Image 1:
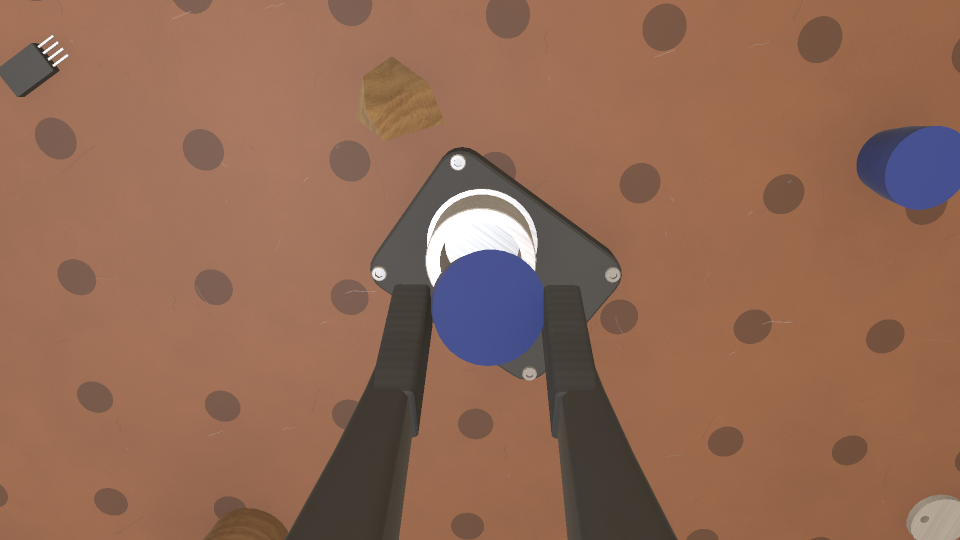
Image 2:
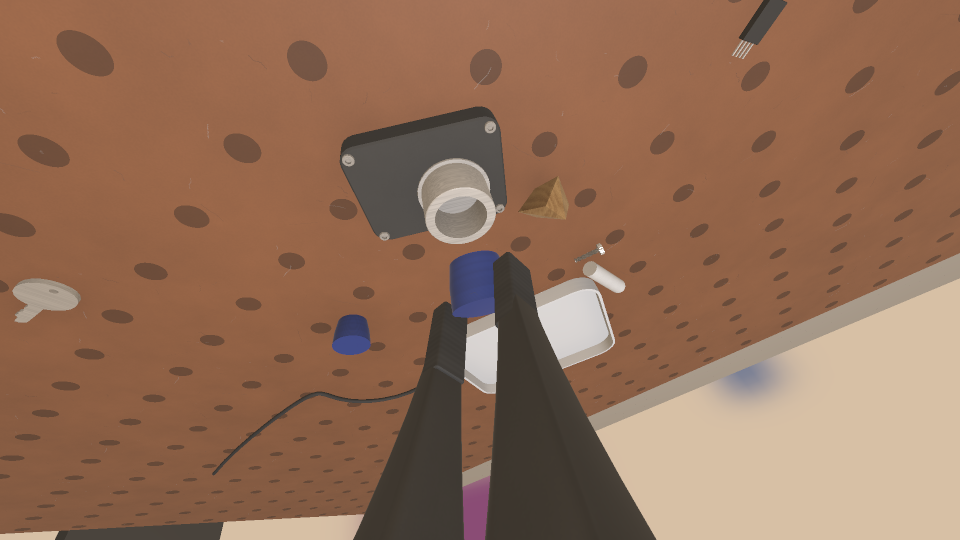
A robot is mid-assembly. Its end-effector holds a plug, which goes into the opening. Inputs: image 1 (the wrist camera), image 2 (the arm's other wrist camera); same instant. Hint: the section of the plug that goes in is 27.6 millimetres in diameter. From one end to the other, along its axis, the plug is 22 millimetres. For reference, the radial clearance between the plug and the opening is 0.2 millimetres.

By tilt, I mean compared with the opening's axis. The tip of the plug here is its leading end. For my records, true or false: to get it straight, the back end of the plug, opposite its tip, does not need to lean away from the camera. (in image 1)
False
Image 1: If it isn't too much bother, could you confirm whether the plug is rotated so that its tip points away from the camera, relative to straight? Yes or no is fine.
Yes
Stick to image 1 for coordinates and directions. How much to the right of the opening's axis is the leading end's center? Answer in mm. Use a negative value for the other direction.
-1.3
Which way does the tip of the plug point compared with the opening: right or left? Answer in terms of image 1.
Left
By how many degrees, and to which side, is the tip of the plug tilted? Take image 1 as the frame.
12° to the left
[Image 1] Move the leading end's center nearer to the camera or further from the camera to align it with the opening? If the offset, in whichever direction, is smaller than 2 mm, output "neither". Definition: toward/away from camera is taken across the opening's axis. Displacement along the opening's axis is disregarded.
neither
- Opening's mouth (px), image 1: (480, 262)
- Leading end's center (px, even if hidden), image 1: (473, 300)
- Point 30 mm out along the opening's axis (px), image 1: (478, 293)
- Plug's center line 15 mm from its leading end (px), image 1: (484, 305)
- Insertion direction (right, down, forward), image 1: [0.01, -0.31, 0.95]
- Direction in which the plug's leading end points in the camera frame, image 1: [-0.21, -0.03, 0.98]
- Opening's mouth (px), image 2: (461, 218)
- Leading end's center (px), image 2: (474, 262)
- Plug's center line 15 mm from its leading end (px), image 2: (481, 292)
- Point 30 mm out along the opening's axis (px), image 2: (471, 258)
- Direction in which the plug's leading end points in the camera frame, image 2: [-0.22, -0.91, 0.35]
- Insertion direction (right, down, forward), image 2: [-0.20, -0.73, 0.65]
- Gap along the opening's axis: 33.9 mm
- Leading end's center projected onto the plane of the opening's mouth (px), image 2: (462, 216)
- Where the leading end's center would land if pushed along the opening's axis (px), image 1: (477, 264)
